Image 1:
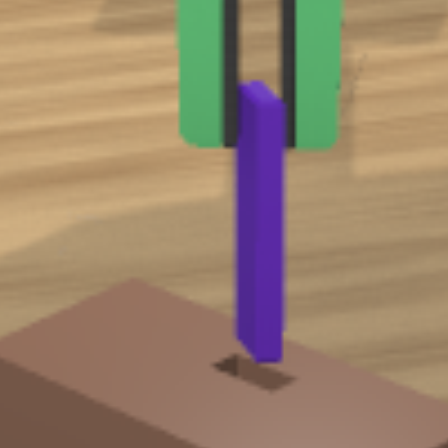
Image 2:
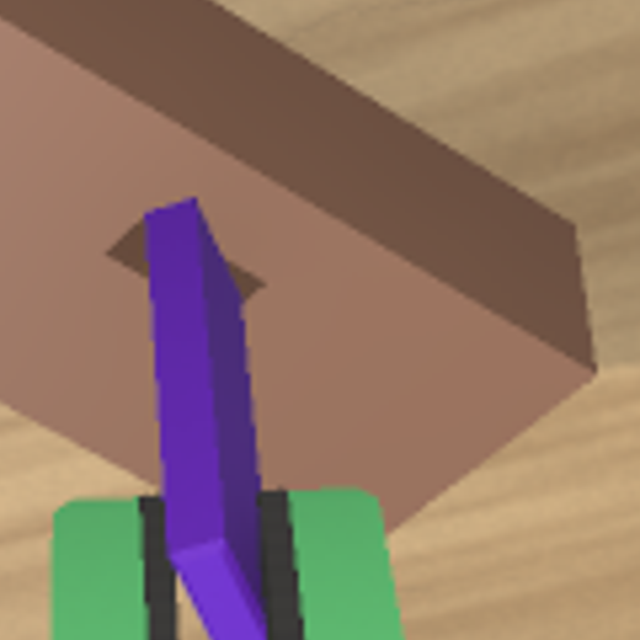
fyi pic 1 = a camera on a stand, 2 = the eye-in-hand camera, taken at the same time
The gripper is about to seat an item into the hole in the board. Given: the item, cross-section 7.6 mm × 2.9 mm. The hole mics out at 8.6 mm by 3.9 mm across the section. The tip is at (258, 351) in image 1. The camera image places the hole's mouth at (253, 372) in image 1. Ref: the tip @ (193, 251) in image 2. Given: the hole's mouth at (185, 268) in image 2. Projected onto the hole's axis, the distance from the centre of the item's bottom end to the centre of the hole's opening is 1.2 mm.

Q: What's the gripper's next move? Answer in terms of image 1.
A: Swing the item's rear end 2 degrees left and 6 degrees towards the camera, pivoting on its tip. Roll it 31 degrees counterclockwise, as seen from its rear end. Move the item 0.6 mm left and 2.4 mm towards the camera. Then slide it straight in.
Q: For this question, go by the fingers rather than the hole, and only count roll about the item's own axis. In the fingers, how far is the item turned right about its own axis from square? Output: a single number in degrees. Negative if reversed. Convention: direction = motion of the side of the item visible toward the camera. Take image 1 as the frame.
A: 19
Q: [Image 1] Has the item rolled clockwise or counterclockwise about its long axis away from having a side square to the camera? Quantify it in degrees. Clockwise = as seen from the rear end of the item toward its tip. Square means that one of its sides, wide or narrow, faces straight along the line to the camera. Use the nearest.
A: Can't tell exactly from this view: somewhere between 1 degree counterclockwise and 30 degrees counterclockwise. I'd look again from closer, or from another side.
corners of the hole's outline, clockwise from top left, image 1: (210, 366), (236, 353), (297, 379), (271, 392)
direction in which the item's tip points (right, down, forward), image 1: [0.02, 0.98, 0.20]
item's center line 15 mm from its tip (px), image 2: (208, 428)
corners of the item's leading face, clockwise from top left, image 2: (154, 211), (190, 200), (231, 289), (196, 301)
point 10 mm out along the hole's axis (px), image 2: (188, 396)
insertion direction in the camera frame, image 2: [0.07, -0.70, 0.71]
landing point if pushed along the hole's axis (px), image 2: (192, 236)
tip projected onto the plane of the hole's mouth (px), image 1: (259, 362)
